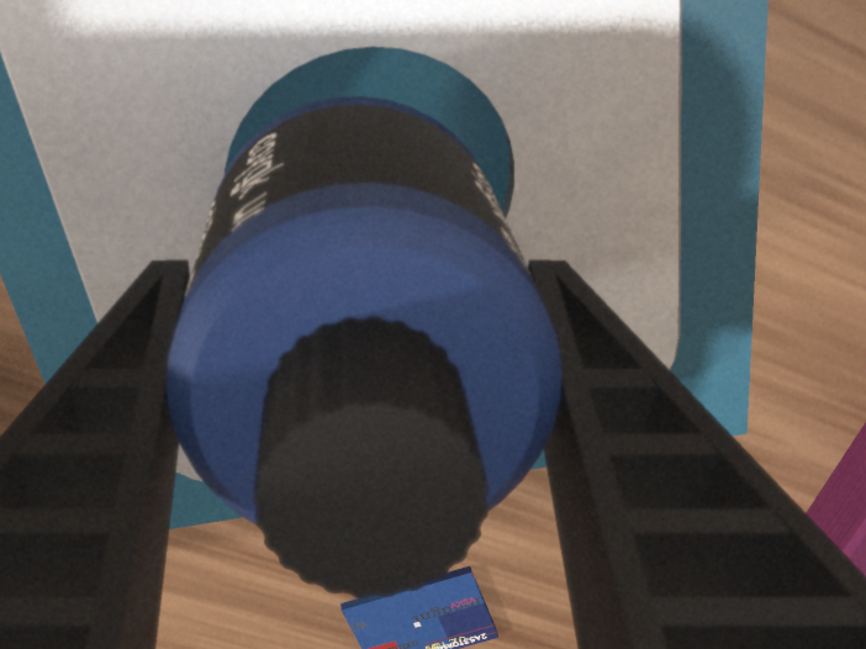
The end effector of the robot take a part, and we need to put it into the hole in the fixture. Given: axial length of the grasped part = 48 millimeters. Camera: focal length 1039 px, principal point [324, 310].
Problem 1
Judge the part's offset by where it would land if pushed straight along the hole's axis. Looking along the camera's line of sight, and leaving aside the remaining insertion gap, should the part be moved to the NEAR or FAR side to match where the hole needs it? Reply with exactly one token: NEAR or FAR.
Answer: NEAR

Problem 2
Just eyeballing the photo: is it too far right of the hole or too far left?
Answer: It's too far left.

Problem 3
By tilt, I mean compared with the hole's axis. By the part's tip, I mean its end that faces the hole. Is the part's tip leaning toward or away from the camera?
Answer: It's leaning away from the camera.
